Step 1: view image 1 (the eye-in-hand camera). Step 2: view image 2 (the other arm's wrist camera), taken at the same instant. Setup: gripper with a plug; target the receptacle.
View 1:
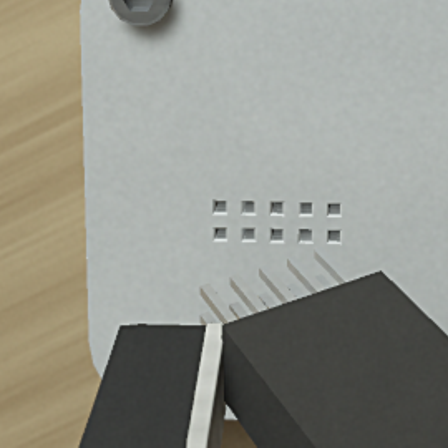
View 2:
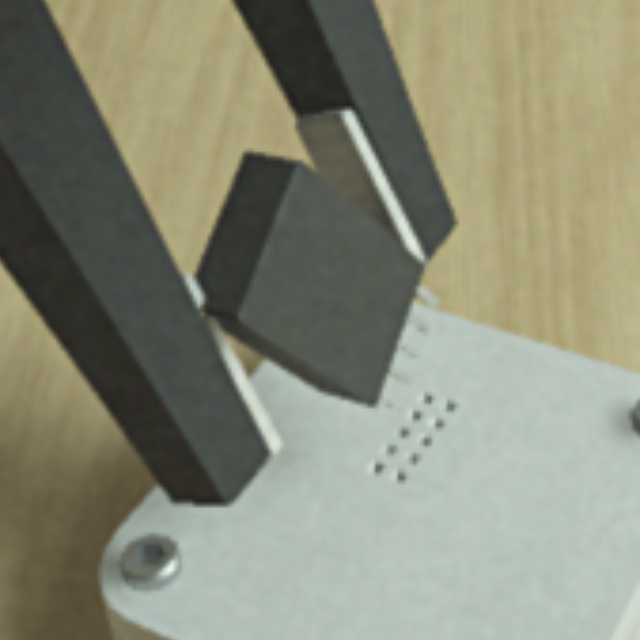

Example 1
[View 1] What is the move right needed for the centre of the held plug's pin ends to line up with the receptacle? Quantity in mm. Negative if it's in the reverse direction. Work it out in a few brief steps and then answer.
Tip at (262, 283), receptacle at (277, 222)
Gap along the axis ≈ 10.9 mm
Pushed straight in, it lands at (277, 222)
Its miss has a component of 0.0 px right
Scale that way ≈ 11.26 px/mm
Offset = 0.0 / 11.26 = 0.0 mm
Answer: 0.0
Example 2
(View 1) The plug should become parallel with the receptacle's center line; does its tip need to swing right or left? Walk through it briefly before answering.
Tip at (262, 283)
10 mm back along its center line: (324, 356)
If it were straight, that would be at (245, 353)
The difference has a component of 78.0 px right
At about 13.72 px/mm, that's 78.0 / 13.72 = 5.7 mm
Its tail end leans asin(5.7 / 10) = 35° that way, so its tip points left
Answer: Right
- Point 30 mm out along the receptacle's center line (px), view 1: (227, 432)
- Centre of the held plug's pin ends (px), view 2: (405, 351)
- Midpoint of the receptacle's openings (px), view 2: (413, 436)
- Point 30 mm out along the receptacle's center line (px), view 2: (390, 186)
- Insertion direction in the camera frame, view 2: [0.07, 0.87, 0.49]
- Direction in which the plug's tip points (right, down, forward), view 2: [0.43, 0.48, 0.77]
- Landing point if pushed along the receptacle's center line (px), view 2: (413, 436)
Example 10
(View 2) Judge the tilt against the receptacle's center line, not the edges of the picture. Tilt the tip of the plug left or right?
Left
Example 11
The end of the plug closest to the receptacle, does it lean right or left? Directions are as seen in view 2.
It leans right.
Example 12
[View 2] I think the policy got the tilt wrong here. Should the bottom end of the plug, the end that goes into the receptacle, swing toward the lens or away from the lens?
toward
